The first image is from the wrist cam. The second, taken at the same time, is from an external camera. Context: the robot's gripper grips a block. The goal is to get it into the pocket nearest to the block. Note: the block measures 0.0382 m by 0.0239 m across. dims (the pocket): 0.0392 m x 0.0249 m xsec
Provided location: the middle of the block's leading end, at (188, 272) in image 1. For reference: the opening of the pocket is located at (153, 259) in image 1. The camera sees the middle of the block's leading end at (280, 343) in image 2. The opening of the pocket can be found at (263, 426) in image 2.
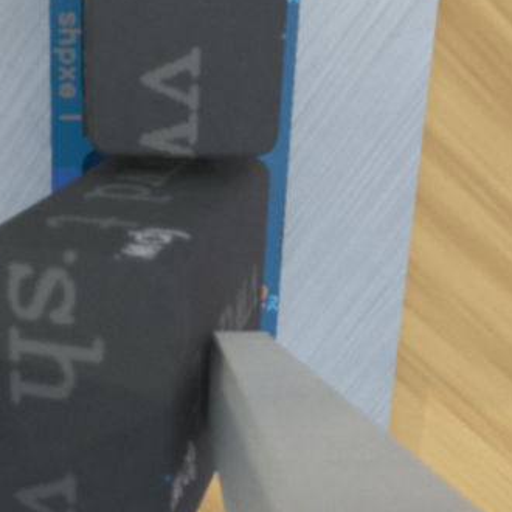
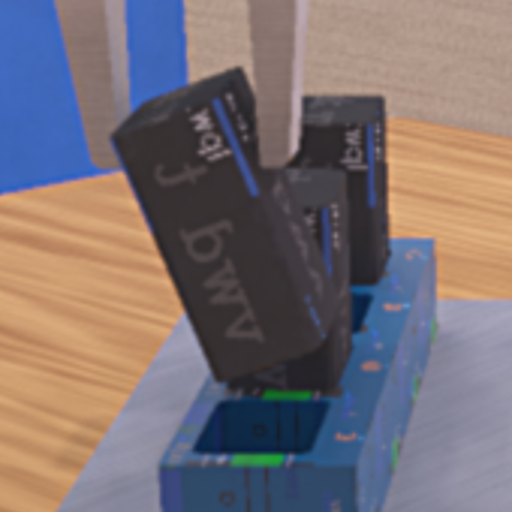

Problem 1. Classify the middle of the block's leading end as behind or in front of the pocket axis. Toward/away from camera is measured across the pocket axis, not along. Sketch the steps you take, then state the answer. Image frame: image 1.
Image 1: leading end at (188, 272), pocket at (153, 259)
Image 2: leading end at (280, 343), pocket at (263, 426)
Let g be the gap along the axis, d the offset away from image 1's camera, and s the offset to the right in image 1
s ≈ 4.8 mm
In image 1 it looks 3.2 mm out along the axis: 0.31 g + 0.95 d - 0.04 s = 3.2
In image 2 it looks 17.2 mm out along the axis: 0.96 g - 0.29 d + 0.04 s = 17.2
Solving: g = 17.1 mm, d = -2.0 mm
=> In front
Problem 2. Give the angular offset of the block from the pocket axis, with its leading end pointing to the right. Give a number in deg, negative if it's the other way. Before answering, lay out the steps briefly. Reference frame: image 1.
Leading end at (188, 272)
50 mm back along its center line: (76, 407)
If it were straight, that would be at (238, 419)
The difference has a component of 152.8 px to the left
At about 9.17 px/mm, that's 152.8 / 9.17 = 16.7 mm
Its back end leans asin(16.7 / 50) = 20° that way, so its leading end points to the right
=> 20
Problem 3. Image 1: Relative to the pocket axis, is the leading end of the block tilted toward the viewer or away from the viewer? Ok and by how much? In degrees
6° away
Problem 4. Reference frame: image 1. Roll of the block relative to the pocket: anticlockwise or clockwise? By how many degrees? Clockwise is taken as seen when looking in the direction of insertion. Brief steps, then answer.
Across its leading end, its midline runs from (119, 264) to (260, 280)
Matched to the pocket, that would run from (119, 264) to (260, 280)
So it's rolled about 0°
=> 0°
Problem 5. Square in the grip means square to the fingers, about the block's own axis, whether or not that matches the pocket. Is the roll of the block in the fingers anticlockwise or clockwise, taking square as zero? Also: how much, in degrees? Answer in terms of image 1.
0°
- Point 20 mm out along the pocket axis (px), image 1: (163, 299)
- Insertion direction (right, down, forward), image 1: [-0.05, -0.34, 0.94]
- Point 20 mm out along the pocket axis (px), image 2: (258, 334)
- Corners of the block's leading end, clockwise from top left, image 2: (244, 337), (340, 302), (320, 349), (217, 385)
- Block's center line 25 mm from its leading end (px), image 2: (233, 233)
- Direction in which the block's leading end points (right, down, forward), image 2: [0.35, 0.88, 0.31]
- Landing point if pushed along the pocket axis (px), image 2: (284, 421)
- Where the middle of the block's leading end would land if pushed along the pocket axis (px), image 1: (177, 240)
